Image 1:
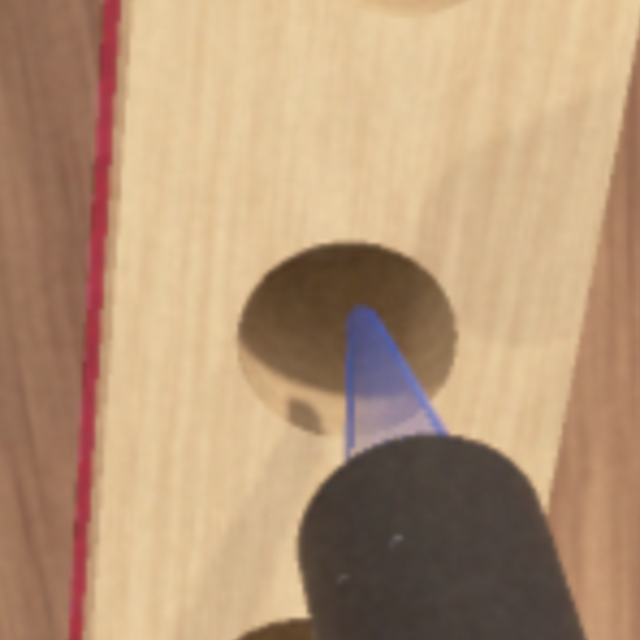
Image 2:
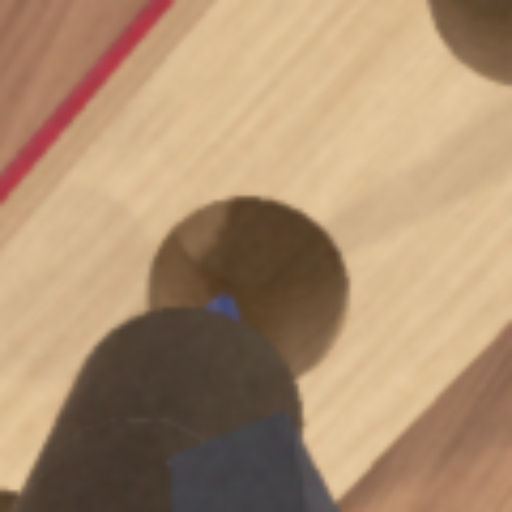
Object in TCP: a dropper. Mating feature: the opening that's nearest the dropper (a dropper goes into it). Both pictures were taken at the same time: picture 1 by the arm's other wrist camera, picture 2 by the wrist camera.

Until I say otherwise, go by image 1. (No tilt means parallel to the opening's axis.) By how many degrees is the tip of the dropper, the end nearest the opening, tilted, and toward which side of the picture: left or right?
3° to the left
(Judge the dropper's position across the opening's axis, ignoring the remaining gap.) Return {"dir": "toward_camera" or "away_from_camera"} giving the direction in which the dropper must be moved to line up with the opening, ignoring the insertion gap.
{"dir": "away_from_camera"}
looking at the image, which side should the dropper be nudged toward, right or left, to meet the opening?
left
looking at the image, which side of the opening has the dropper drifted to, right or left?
right
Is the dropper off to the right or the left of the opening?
It's off to the right.
